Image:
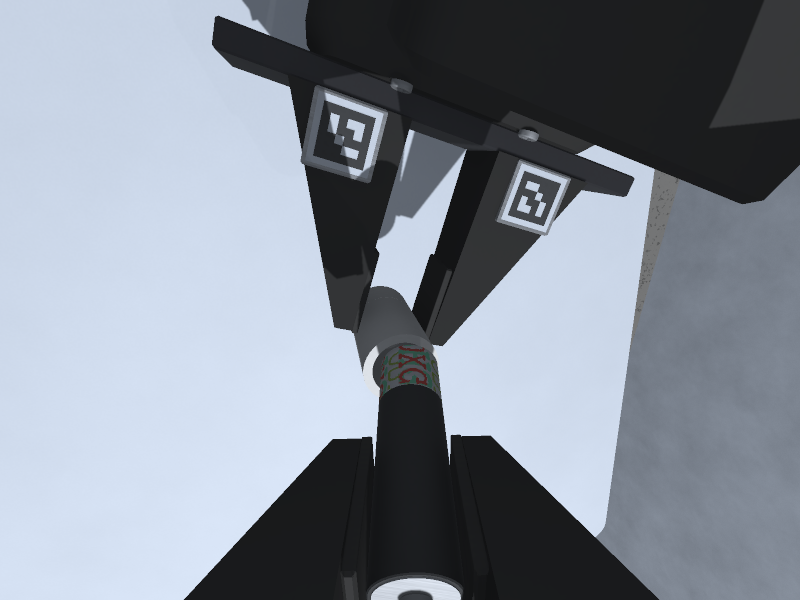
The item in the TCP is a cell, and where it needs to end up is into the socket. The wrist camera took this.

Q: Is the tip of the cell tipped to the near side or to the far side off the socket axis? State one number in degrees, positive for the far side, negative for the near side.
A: -5
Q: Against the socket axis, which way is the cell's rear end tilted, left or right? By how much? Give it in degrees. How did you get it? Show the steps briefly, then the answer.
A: Tip at (409, 366)
30 mm back along its center line: (412, 472)
If it were straight, that would be at (447, 451)
The difference has a component of 41.2 px left
At about 5.41 px/mm, that's 41.2 / 5.41 = 7.6 mm
Its rear end leans asin(7.6 / 30) = 15° that way, so its tip points right
=> 15° left
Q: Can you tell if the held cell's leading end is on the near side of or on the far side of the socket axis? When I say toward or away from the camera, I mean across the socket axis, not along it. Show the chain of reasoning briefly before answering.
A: Tip at (409, 366), socket at (401, 369)
Gap along the axis ≈ 2.9 mm
Pushed straight in, it lands at (406, 360)
Its miss has a component of 5.9 px to the near side
Scale that way ≈ 3.2 px/mm
Offset = 5.9 / 3.2 = 1.8 mm
=> Near side
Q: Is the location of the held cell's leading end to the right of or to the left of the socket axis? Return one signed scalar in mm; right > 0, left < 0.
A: 2.1
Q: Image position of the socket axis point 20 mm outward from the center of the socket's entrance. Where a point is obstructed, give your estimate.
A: (421, 417)
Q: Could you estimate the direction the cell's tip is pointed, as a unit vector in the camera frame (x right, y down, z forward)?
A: [0.00, -0.53, 0.85]
